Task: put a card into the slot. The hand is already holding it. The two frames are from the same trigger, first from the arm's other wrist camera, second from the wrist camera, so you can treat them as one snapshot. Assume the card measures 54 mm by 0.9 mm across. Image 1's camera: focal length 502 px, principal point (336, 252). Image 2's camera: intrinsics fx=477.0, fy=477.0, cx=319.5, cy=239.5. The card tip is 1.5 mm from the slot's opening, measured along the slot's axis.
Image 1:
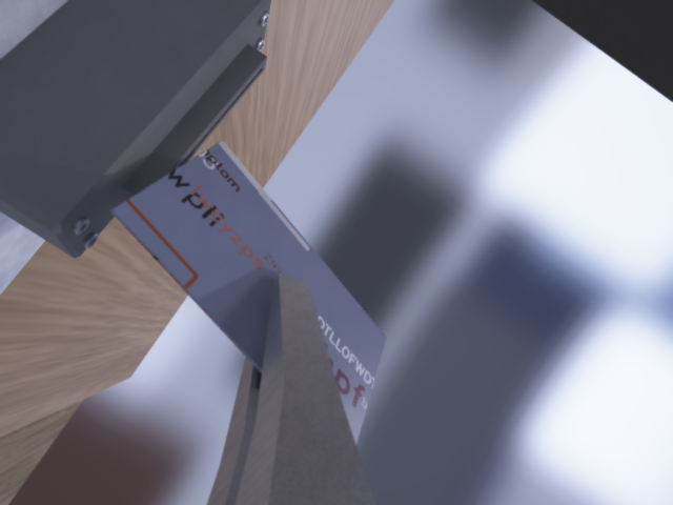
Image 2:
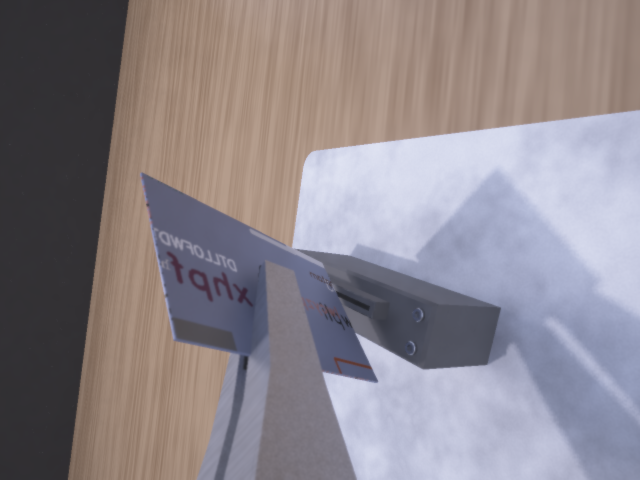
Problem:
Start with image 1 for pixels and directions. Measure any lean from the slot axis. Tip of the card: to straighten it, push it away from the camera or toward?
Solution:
Away
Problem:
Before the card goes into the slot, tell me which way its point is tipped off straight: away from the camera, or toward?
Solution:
Toward
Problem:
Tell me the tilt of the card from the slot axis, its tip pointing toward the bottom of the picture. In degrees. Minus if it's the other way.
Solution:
-17
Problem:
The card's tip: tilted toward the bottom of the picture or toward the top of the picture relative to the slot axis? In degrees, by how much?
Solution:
up, 17°
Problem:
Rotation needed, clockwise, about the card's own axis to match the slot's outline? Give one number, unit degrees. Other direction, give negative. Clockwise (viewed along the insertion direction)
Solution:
-36
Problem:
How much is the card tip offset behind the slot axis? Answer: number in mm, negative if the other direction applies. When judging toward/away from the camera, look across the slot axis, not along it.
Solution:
-13
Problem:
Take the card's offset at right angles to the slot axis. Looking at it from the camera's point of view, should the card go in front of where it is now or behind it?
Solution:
behind
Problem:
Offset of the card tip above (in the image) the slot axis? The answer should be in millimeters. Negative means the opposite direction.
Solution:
-15
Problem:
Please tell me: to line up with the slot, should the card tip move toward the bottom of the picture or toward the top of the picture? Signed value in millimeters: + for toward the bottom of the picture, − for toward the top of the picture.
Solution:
-15
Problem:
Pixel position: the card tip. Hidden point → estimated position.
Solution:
(175, 169)
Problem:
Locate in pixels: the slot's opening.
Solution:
(211, 129)
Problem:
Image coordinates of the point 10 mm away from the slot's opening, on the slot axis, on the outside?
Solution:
(240, 149)
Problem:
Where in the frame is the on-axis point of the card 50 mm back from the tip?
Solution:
(295, 306)
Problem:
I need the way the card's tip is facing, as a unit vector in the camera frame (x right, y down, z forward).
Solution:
[-0.62, -0.75, -0.23]
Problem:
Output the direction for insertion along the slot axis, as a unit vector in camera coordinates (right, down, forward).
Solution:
[-0.83, -0.55, -0.07]
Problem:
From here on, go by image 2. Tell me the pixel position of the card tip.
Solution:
(347, 317)
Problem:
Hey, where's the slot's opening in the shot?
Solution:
(325, 288)
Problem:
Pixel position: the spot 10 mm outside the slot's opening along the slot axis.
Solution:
(305, 286)
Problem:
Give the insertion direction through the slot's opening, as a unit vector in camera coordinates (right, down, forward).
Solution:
[0.80, 0.11, 0.59]
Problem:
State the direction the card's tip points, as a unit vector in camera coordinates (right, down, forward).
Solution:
[0.58, 0.33, 0.74]
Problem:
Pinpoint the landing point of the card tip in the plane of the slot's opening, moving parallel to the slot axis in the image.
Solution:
(350, 317)
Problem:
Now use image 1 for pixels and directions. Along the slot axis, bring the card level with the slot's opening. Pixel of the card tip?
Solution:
(170, 166)
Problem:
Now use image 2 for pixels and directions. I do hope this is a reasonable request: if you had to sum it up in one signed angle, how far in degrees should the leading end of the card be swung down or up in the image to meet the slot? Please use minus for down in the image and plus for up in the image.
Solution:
+12°
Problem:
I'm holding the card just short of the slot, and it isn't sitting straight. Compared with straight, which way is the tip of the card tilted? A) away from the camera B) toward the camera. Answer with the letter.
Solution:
A
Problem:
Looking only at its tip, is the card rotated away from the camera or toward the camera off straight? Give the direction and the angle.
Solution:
Away from the camera, 16°
